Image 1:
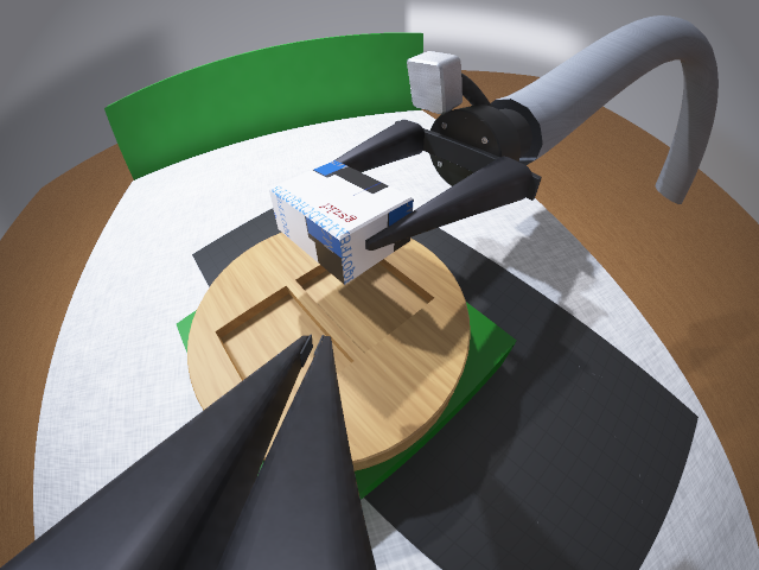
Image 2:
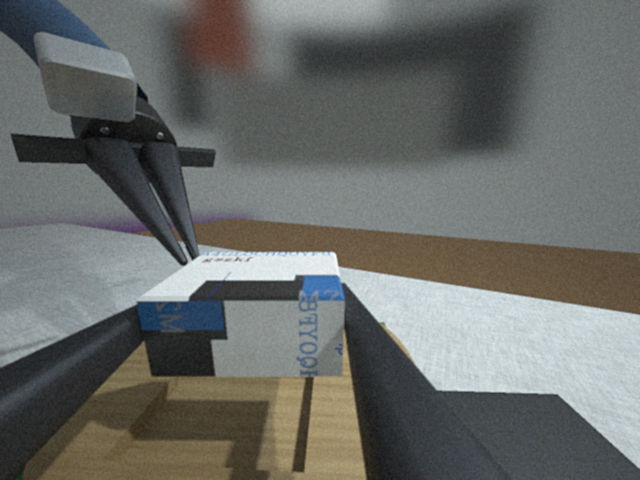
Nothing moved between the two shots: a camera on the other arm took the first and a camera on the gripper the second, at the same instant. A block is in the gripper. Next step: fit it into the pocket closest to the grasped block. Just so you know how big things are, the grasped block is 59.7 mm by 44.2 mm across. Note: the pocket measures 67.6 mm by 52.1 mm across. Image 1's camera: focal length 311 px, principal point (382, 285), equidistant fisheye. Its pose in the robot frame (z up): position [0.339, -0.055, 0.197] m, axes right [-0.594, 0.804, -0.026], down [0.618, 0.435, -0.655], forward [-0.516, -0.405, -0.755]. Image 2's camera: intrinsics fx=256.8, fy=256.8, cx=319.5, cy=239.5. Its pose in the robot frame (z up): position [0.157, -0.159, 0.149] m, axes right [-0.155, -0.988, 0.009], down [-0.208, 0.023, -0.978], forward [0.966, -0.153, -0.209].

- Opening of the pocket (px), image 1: (361, 288)
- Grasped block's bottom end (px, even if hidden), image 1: (341, 235)
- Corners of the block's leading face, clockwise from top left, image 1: (281, 230), (338, 200), (407, 242), (345, 284)
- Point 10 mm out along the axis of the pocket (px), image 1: (360, 277)
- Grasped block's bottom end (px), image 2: (262, 336)
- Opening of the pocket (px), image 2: (232, 400)
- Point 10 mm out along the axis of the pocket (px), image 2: (230, 380)
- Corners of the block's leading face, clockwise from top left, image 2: (211, 309), (332, 309), (339, 376), (156, 376)
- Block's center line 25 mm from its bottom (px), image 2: (258, 277)
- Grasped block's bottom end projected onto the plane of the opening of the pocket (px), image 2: (265, 403)
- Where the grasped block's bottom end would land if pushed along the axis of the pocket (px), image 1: (347, 275)

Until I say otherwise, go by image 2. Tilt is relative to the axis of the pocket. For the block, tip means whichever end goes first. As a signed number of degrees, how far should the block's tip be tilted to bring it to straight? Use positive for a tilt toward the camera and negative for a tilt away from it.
+2°

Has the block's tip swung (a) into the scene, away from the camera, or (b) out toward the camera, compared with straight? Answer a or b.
a

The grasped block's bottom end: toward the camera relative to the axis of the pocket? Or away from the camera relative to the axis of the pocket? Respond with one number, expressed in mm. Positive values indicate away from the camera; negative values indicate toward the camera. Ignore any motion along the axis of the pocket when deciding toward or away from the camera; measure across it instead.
-5

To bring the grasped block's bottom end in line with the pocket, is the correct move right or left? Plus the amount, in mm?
Left, 13 mm

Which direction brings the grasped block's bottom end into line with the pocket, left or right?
Left

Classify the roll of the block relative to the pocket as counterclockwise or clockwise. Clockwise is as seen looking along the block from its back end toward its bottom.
Counterclockwise

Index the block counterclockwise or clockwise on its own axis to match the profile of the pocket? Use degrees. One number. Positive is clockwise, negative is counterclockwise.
3
